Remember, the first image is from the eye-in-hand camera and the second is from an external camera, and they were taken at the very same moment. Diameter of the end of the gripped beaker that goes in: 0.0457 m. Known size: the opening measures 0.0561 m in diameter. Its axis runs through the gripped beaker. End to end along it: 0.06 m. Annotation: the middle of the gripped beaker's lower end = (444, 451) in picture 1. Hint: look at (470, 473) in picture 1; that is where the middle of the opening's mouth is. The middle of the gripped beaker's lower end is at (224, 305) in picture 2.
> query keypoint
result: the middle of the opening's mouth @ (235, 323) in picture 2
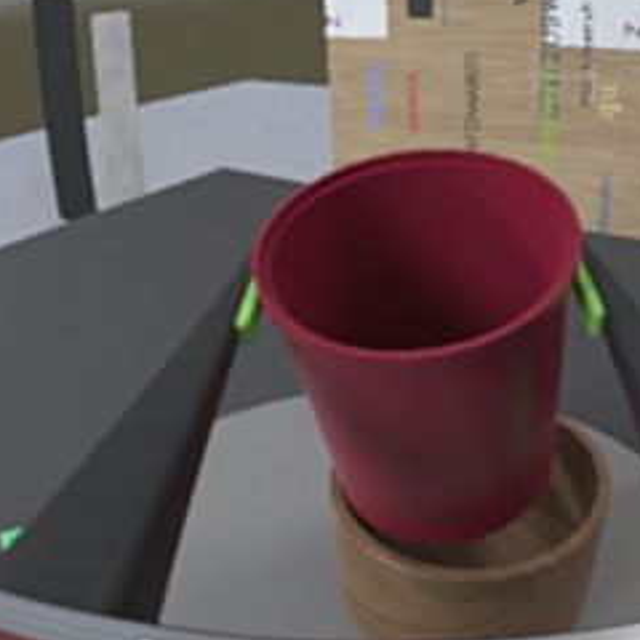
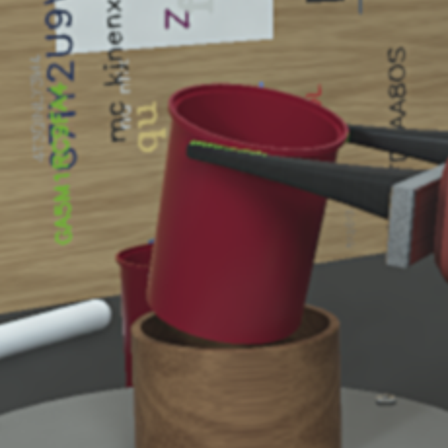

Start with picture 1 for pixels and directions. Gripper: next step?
Swing the gripped beaker's top 4° right and 16° away from the camera, pivoting on its leading end. Shift the gripped beaker 6 mm right. Then push it straight in.
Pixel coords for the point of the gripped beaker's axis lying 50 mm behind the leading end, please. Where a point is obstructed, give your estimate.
(420, 279)
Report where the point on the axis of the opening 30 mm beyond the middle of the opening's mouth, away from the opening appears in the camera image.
(474, 361)
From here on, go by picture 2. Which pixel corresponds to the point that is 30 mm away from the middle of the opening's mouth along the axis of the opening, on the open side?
(232, 222)
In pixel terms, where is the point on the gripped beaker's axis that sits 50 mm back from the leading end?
(253, 146)
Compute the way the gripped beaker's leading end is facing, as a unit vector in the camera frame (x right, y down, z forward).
[-0.17, 0.94, 0.30]
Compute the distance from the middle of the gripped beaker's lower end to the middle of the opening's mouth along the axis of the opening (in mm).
7 mm
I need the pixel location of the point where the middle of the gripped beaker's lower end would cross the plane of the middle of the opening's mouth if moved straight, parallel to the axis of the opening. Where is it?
(224, 327)
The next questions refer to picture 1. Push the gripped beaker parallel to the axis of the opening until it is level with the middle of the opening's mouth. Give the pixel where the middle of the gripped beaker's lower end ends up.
(444, 472)
